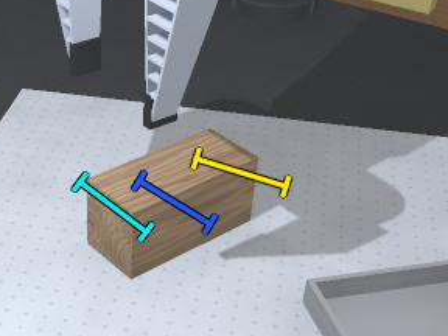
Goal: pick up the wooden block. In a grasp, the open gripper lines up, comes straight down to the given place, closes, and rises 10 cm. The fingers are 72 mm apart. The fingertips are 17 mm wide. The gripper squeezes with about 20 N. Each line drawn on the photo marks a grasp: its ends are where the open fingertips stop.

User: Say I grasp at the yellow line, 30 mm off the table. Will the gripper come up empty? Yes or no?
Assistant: Yes
